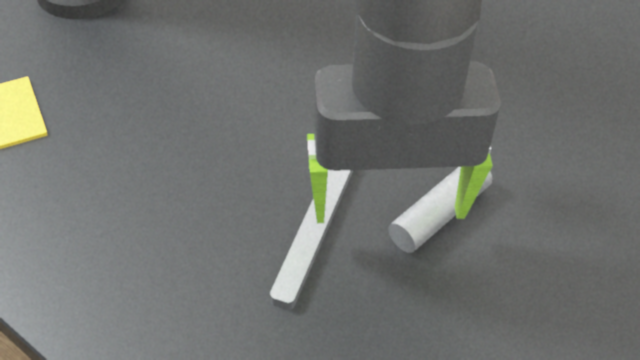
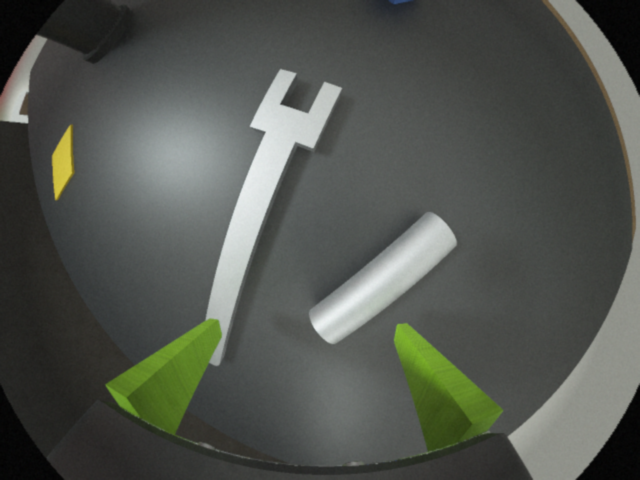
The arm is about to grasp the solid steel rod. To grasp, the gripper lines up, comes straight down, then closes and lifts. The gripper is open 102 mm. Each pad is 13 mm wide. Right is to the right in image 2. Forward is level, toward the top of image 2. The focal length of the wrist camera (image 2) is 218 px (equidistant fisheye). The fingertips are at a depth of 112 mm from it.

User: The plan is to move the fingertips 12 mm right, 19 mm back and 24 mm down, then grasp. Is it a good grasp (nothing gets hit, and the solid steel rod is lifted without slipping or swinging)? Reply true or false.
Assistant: false
